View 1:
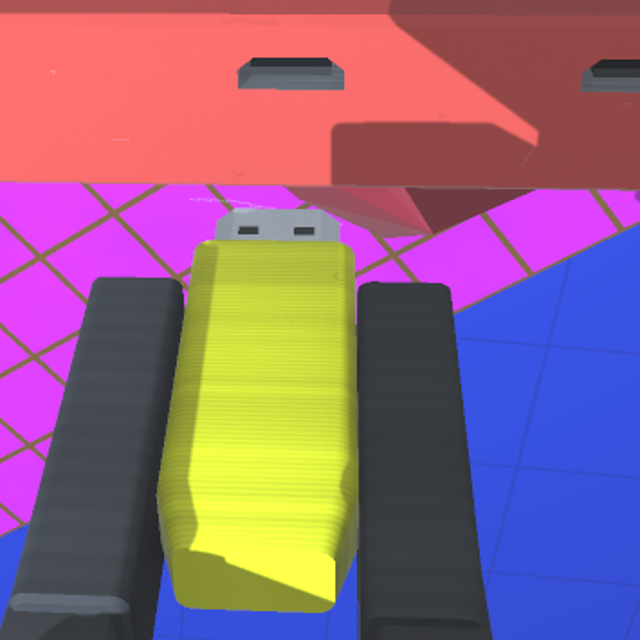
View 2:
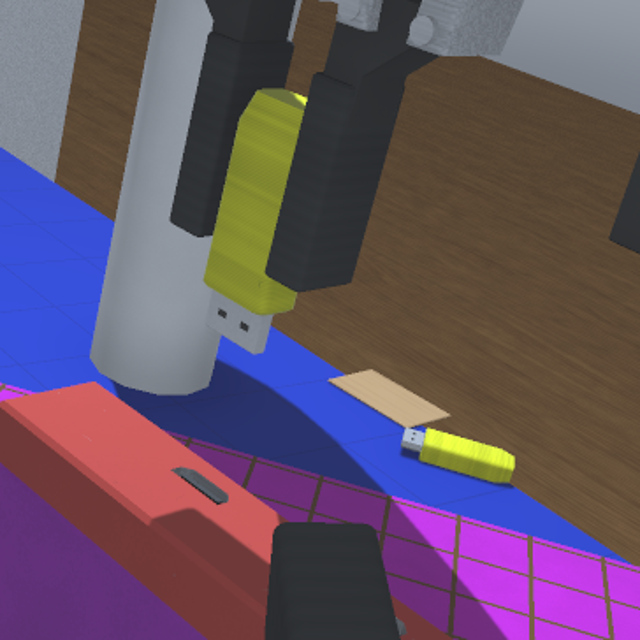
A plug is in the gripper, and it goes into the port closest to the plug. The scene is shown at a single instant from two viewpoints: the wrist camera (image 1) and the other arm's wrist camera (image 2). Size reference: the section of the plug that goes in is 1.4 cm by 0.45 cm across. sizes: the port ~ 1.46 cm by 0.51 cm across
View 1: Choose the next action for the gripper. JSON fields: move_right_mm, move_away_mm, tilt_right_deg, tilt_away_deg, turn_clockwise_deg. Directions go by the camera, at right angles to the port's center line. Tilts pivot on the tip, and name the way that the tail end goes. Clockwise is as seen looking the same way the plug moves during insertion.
{"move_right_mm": 0.2, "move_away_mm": 0.0, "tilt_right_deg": 0, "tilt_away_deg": 0, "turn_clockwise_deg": 0}
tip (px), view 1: (278,223)
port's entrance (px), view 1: (290,73)
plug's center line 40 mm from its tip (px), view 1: (259,502)
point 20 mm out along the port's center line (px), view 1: (284,156)
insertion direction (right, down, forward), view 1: [0.07, -0.54, 0.84]
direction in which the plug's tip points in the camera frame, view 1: [0.06, -0.54, 0.84]
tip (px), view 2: (236,338)
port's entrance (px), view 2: (202,484)
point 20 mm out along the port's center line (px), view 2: (222,399)
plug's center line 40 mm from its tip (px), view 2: (284,142)
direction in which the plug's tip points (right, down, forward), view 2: [-0.15, 0.89, 0.42]
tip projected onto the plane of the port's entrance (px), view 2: (202,484)
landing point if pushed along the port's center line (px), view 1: (289,73)
